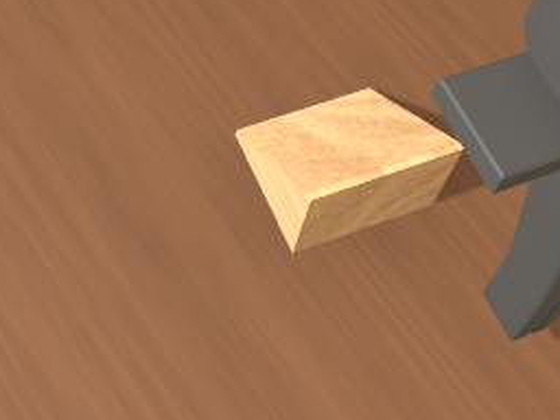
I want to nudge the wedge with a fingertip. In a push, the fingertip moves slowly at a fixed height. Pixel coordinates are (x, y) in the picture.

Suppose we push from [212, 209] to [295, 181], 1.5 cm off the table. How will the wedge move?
It slides along with almost no turn.
